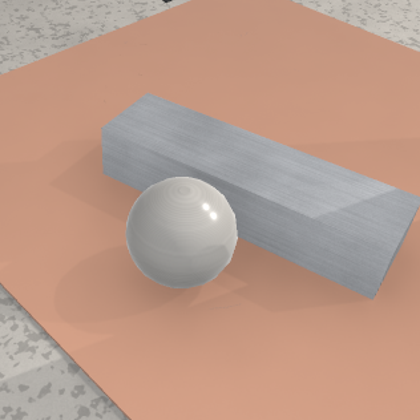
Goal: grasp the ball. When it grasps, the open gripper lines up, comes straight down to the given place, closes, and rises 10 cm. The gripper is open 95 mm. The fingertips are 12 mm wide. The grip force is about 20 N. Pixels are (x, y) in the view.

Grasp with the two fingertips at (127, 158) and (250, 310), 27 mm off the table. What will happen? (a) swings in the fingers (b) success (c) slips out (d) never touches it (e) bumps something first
b
